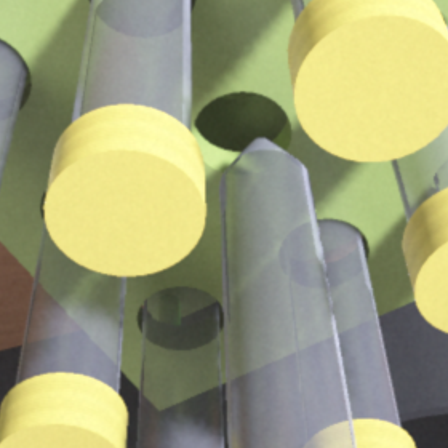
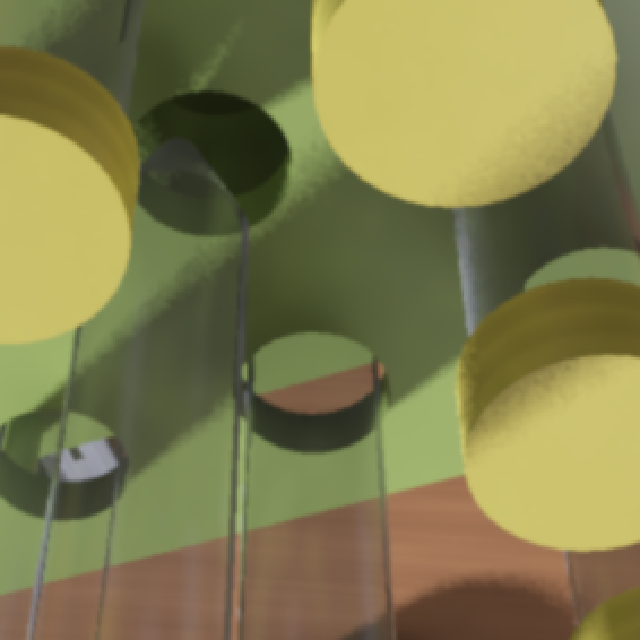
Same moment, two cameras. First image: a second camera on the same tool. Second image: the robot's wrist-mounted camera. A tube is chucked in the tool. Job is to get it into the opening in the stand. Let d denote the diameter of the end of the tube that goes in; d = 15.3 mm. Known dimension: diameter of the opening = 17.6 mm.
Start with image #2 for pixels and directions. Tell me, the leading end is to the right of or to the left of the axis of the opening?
Left

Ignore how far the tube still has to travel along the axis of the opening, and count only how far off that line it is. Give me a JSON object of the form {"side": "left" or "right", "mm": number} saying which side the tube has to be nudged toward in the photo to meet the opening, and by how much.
{"side": "right", "mm": 3.2}

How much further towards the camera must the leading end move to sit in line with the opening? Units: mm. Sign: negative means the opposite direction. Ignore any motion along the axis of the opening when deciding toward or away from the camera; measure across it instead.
-2.0

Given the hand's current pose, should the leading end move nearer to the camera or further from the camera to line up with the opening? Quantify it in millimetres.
Further, 2.0 mm

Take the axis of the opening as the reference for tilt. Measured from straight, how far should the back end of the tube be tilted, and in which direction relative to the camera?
4°, toward the camera
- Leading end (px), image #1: (260, 147)
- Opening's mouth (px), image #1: (242, 134)
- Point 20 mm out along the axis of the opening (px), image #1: (247, 202)
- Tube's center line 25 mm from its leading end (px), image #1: (269, 227)
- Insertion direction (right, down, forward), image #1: [-0.07, -0.60, 0.79]
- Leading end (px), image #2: (178, 153)
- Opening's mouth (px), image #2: (207, 165)
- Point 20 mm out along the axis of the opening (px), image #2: (199, 275)
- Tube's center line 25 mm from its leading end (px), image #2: (162, 309)
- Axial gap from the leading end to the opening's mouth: 1.4 mm
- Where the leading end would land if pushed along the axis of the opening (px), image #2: (178, 146)
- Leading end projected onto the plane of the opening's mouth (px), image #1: (260, 142)
